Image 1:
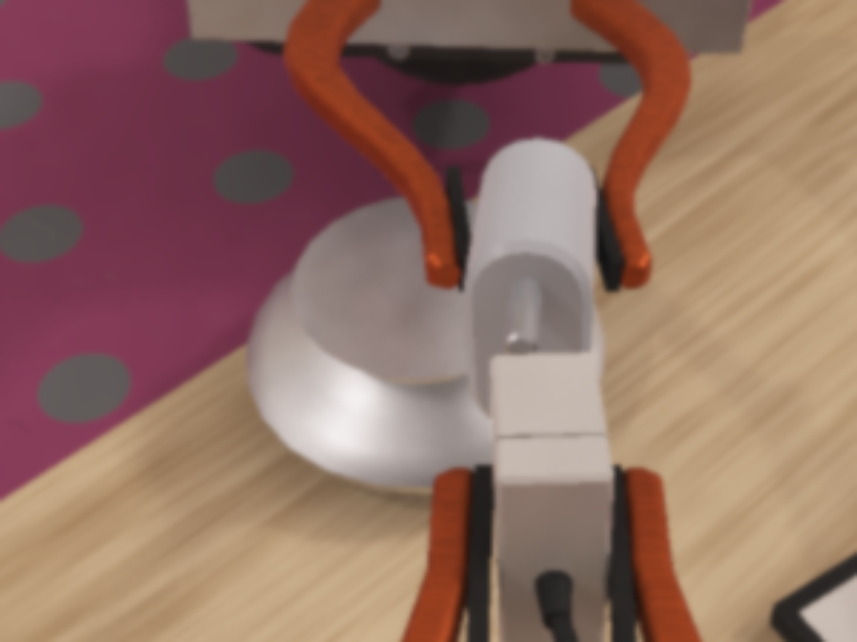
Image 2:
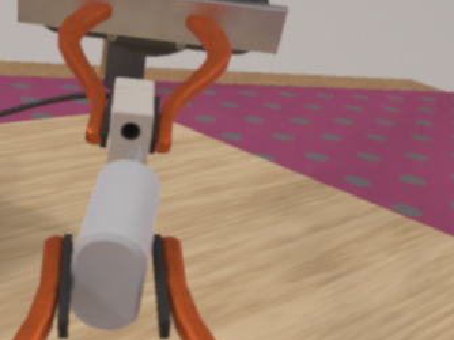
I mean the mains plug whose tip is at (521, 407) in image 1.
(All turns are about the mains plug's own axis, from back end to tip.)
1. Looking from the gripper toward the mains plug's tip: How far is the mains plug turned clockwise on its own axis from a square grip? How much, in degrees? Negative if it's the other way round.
+5

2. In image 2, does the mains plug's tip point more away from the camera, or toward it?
Away

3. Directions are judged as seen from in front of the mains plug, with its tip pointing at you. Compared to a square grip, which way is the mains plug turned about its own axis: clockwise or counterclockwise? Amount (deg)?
Counterclockwise, 5 deg
